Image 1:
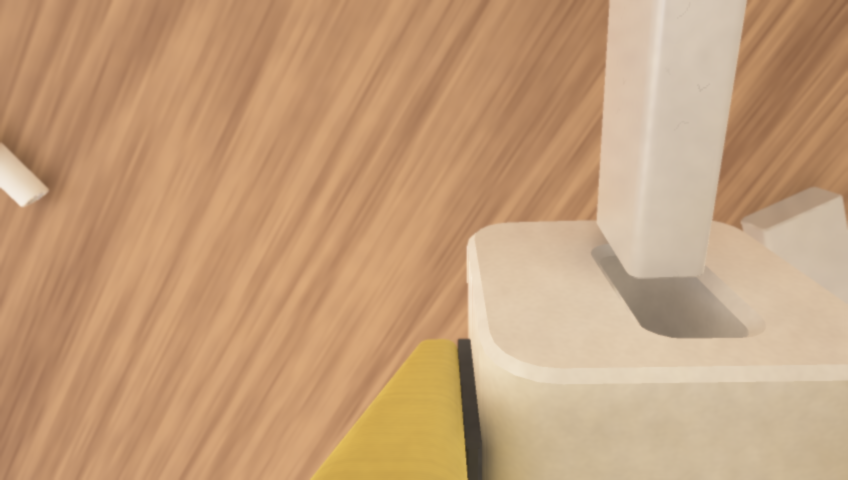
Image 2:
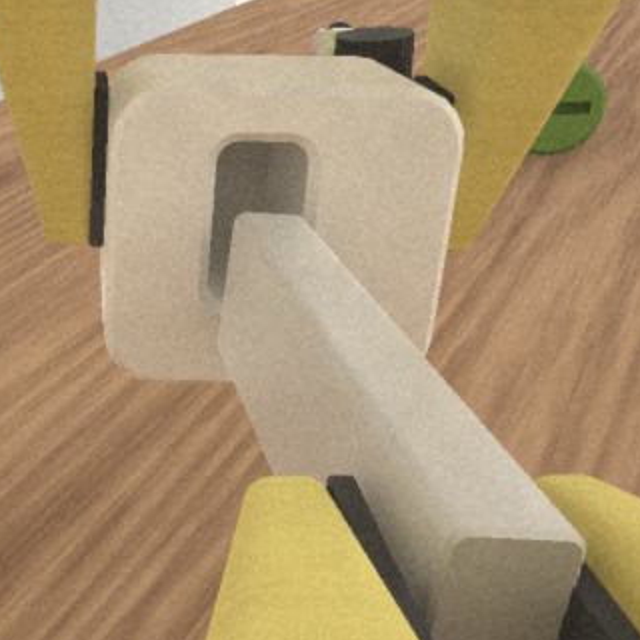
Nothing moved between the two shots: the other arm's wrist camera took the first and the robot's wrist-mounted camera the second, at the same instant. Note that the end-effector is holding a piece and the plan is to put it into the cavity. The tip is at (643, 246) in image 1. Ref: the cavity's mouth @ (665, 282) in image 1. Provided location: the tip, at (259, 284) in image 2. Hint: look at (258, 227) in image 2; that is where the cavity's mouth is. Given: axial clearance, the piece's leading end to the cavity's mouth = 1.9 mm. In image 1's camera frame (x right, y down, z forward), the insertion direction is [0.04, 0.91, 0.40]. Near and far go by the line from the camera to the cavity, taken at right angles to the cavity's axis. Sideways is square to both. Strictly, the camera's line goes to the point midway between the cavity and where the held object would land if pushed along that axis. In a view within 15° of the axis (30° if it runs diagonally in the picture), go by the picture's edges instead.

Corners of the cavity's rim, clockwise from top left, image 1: (595, 247), (675, 246), (762, 330), (653, 331)
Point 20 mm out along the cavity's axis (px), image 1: (693, 128)
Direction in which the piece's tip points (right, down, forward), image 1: [0.08, 0.91, 0.40]
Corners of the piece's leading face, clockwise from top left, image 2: (237, 214), (302, 217), (280, 350), (219, 347)
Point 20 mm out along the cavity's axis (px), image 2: (288, 281)
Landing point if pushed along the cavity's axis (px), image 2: (257, 279)
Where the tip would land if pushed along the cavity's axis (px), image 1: (641, 258)

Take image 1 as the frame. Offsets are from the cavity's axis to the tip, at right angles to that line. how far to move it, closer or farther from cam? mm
closer, 6.3 mm

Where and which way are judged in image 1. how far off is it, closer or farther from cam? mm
farther, 6.3 mm

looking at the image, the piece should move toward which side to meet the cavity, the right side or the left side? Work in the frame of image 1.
the right side

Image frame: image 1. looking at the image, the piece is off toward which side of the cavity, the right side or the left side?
the left side

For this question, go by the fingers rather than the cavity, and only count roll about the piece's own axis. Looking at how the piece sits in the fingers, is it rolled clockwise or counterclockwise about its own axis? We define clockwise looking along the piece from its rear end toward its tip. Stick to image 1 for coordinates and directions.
Clockwise

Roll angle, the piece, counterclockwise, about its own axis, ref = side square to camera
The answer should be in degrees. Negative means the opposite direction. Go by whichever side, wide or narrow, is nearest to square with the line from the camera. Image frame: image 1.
19

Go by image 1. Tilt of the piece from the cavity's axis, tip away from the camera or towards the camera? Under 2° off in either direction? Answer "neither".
neither

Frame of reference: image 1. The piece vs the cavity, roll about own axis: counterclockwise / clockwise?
Clockwise

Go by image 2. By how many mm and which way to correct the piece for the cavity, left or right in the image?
3.2 mm right
